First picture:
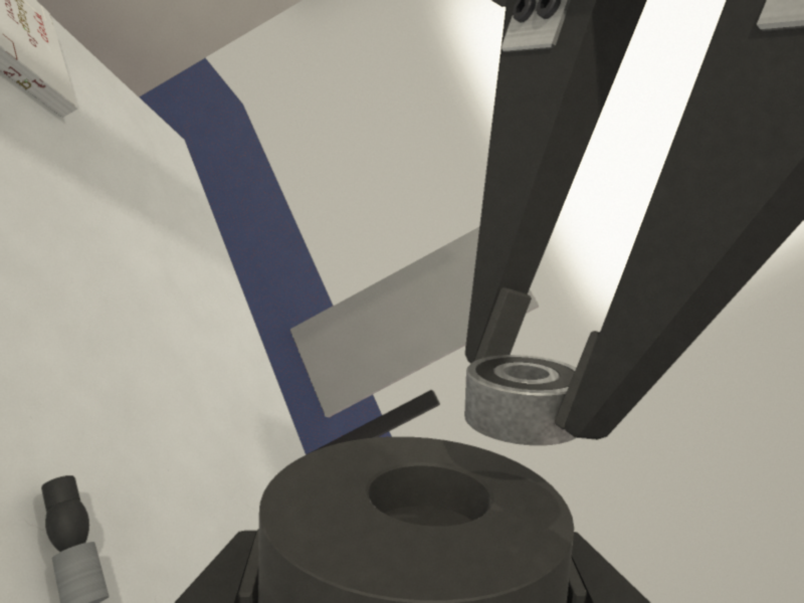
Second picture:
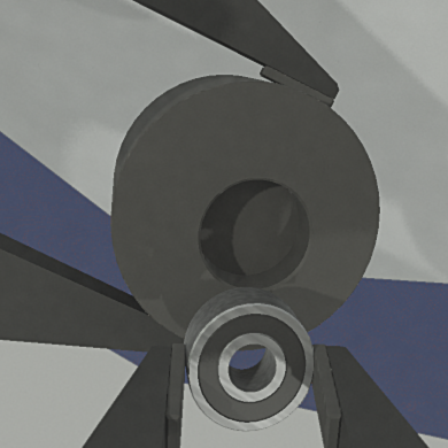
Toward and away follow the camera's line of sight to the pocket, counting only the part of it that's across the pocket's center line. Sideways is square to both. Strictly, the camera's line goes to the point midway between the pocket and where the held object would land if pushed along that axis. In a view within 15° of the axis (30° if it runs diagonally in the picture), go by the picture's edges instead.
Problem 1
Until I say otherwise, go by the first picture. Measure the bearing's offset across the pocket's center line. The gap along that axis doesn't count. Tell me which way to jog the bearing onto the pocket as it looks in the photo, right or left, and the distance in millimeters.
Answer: Left, 17 millimeters
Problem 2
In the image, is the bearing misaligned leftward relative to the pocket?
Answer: No
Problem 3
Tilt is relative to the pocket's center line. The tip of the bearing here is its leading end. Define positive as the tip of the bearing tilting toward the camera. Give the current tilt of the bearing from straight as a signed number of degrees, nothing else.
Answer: -2.2
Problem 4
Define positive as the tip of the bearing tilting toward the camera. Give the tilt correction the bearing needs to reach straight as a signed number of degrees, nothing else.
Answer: 2.2
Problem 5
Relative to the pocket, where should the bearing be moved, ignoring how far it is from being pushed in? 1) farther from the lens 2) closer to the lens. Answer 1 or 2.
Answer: 2
